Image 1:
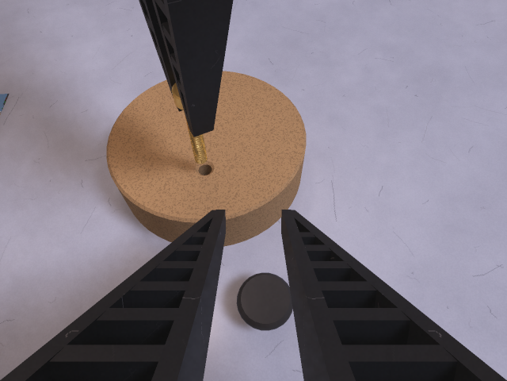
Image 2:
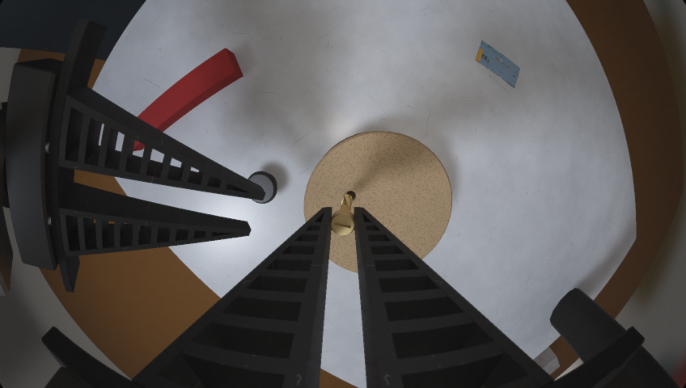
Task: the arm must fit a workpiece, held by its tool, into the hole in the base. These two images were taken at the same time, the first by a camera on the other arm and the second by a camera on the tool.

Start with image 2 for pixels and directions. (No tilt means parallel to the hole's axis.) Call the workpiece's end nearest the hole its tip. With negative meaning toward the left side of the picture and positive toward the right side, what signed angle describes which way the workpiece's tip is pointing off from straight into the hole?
+4°
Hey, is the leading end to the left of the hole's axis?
Yes
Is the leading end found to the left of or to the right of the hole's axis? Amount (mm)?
2 mm left
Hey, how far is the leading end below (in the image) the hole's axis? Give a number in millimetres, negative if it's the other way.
-1
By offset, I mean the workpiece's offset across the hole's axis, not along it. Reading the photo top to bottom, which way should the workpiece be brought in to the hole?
Toward the bottom
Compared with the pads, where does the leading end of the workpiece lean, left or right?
Right
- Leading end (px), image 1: [201, 159]
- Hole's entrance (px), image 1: [204, 168]
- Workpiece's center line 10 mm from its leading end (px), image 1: [198, 146]
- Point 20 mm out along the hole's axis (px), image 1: [199, 141]
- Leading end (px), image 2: [347, 198]
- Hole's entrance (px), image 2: [350, 196]
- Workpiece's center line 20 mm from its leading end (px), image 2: [345, 208]
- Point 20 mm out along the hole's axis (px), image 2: [352, 204]
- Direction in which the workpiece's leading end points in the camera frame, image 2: [0.07, -0.25, 0.97]
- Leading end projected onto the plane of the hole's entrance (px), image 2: [347, 194]
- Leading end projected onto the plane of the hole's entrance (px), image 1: [204, 172]
